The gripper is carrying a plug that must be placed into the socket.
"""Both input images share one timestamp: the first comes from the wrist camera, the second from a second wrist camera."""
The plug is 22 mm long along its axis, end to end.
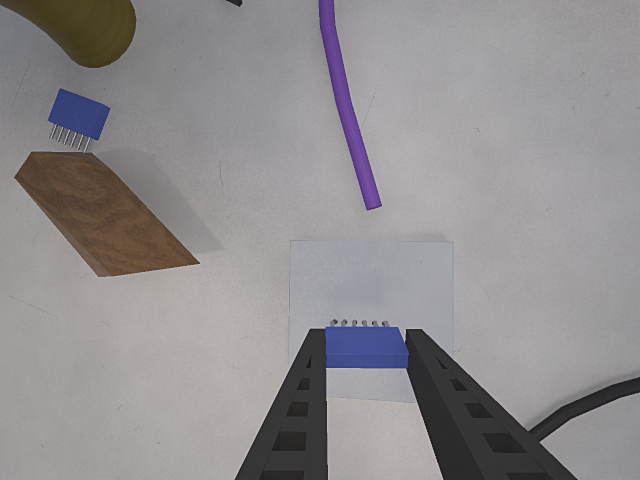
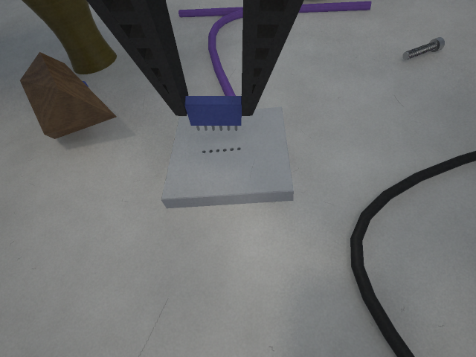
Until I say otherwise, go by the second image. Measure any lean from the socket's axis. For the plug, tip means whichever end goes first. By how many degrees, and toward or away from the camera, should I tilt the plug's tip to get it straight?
18 degrees, toward the camera.

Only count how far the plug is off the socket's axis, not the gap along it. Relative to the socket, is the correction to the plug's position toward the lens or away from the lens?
Toward the lens

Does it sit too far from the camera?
Yes.

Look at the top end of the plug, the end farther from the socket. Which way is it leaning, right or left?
Right

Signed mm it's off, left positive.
-0.8 mm

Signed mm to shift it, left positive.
0.8 mm

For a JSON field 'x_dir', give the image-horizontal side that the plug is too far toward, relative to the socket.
right
